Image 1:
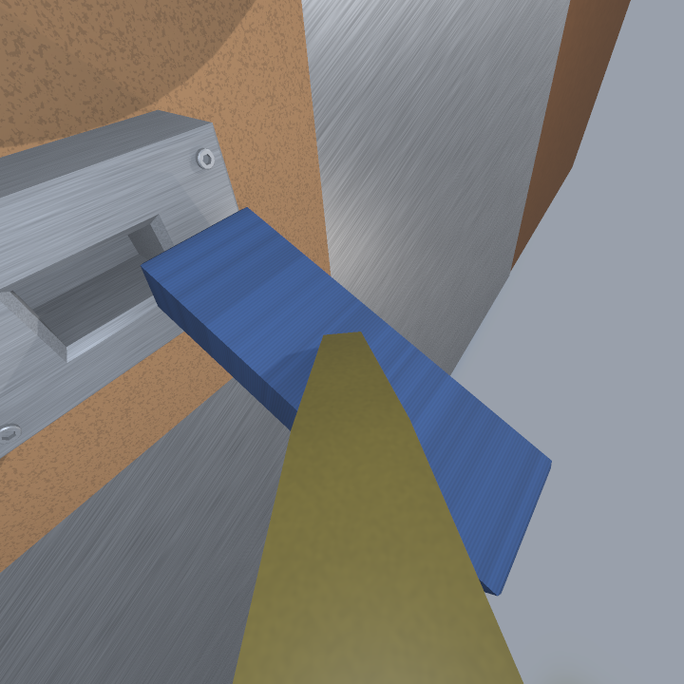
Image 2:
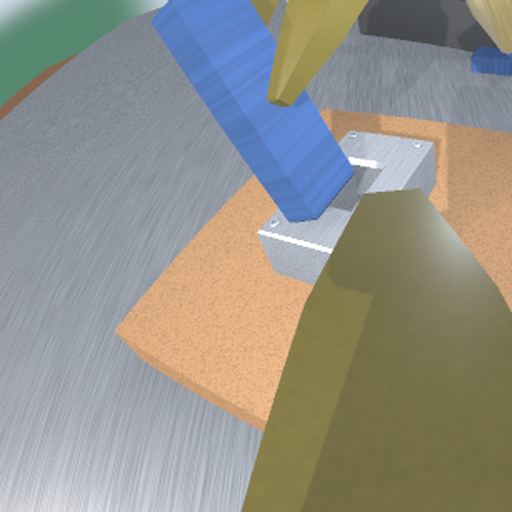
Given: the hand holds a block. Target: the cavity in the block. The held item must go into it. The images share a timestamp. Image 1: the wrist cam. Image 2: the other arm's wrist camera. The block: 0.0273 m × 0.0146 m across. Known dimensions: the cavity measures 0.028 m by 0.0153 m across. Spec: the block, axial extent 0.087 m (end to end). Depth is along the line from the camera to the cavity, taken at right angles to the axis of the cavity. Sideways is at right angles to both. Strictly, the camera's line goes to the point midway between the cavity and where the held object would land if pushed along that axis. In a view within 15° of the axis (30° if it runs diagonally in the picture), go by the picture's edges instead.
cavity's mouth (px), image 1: x=113, y=287
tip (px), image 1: x=200, y=253
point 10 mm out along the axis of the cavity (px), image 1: x=136, y=305
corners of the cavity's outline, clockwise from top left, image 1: x=13, y=295, x=154, y=226, x=183, y=282, x=70, y=351
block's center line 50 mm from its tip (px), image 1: x=363, y=398
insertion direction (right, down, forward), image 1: [-0.78, -0.44, 0.45]
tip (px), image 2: x=323, y=198
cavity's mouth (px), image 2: x=349, y=182
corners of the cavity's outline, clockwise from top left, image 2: x=350, y=160, x=381, y=165, x=349, y=207, x=315, y=200
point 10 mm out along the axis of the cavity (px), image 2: x=345, y=161
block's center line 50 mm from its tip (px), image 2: x=248, y=83
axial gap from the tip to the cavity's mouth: 6.1 mm
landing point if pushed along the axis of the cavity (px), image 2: x=327, y=211
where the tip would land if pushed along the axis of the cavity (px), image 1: x=185, y=245
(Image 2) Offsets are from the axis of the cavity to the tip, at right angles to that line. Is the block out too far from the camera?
No
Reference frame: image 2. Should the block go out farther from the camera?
Yes
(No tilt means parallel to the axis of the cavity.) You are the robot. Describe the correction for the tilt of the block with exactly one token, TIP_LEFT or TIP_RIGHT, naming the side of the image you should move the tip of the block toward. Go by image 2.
TIP_LEFT
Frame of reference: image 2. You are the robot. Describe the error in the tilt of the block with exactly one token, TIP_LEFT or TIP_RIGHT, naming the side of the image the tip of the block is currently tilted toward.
TIP_RIGHT
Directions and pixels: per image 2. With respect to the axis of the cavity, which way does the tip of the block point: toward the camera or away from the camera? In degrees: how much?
toward, 14 degrees
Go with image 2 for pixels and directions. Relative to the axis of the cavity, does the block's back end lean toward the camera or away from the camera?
away
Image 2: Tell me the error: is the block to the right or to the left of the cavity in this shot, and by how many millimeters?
To the left, 11.1 millimeters
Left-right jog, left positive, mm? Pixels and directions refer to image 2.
-11.1 mm
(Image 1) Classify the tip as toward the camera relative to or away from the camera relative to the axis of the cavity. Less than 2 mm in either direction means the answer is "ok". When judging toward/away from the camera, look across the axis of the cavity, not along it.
away
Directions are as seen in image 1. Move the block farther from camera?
No
